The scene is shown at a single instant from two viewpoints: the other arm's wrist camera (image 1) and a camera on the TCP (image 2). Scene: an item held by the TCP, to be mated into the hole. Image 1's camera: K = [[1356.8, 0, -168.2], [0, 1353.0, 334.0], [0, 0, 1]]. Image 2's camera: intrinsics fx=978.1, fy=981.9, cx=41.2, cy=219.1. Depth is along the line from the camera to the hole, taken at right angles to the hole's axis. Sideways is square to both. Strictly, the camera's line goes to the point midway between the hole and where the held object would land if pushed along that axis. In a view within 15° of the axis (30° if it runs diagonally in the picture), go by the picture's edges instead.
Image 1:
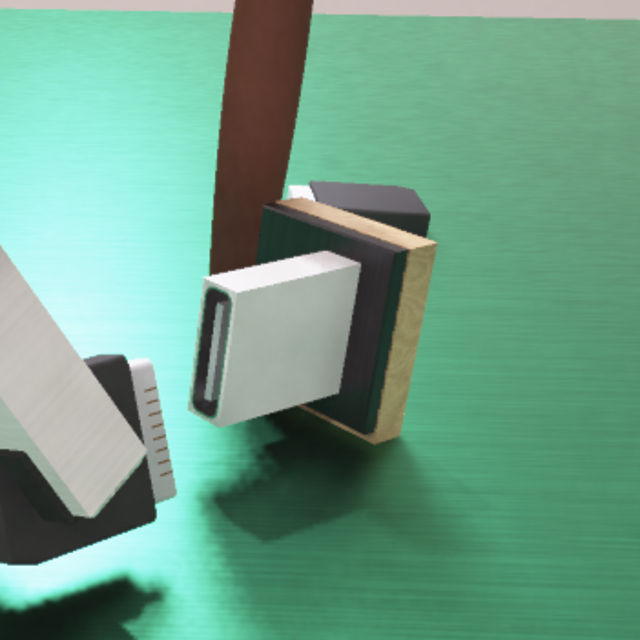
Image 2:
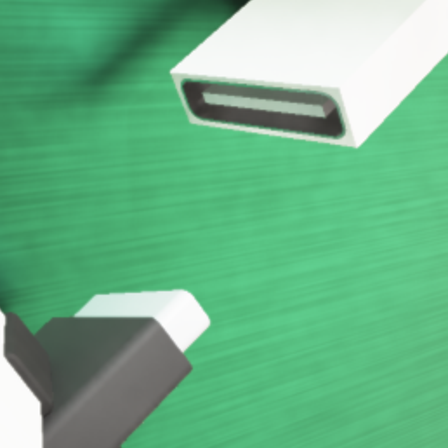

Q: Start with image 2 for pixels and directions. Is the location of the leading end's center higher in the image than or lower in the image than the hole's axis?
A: lower
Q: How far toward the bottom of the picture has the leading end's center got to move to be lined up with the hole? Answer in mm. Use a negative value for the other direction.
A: -10.8
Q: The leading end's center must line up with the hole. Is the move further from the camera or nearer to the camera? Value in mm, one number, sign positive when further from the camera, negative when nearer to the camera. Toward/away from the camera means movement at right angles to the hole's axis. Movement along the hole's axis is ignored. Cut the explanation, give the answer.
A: -14.5
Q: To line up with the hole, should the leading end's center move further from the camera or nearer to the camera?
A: nearer
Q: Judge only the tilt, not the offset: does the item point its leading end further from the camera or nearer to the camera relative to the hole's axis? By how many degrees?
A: 2° nearer
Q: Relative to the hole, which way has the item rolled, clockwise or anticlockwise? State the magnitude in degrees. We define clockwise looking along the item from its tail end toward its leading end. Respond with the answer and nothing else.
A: 22° anticlockwise
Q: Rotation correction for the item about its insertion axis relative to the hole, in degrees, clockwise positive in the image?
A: +22
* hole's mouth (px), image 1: [211, 353]
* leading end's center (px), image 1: [155, 428]
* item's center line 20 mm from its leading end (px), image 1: [83, 451]
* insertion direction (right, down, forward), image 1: [0.87, -0.18, 0.46]
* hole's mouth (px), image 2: [257, 107]
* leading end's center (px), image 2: [148, 308]
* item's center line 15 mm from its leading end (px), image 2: [86, 370]
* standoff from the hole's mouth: 32.9 mm
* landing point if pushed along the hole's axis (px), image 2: [267, 187]
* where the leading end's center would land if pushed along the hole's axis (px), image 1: [264, 397]
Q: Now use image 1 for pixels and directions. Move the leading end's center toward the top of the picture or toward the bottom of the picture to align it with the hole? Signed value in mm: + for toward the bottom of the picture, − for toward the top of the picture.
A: -13.1
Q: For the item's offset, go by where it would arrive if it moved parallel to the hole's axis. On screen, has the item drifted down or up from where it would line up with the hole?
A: Down
